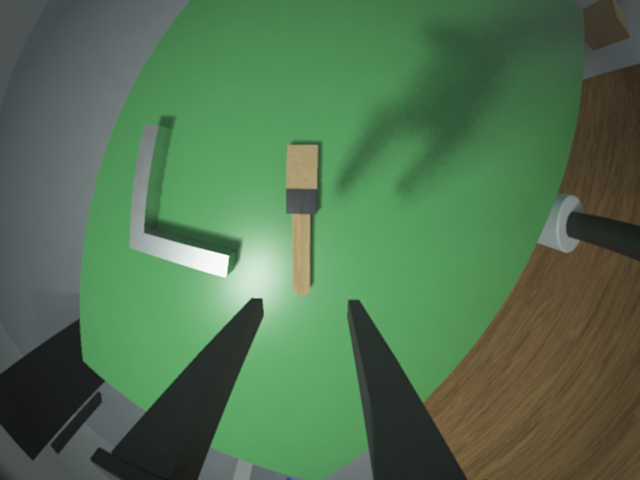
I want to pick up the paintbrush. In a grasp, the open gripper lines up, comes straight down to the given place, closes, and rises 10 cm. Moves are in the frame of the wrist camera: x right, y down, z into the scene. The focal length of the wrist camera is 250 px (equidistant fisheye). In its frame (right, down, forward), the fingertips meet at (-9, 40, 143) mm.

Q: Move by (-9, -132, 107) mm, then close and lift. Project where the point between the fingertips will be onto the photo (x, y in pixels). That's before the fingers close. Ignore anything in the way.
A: (303, 151)

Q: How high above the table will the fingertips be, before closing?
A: 2 mm

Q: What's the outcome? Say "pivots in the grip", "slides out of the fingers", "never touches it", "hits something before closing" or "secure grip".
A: secure grip
